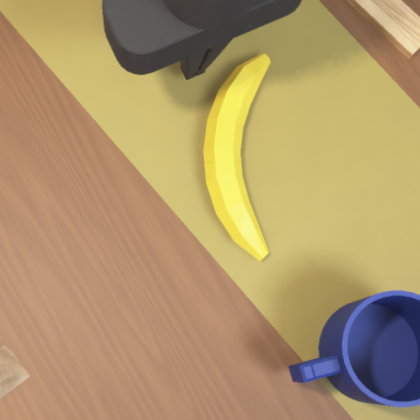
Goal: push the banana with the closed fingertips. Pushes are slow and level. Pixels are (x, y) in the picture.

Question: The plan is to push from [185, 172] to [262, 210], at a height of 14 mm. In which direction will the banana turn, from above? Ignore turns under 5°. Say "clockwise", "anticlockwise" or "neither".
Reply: anticlockwise
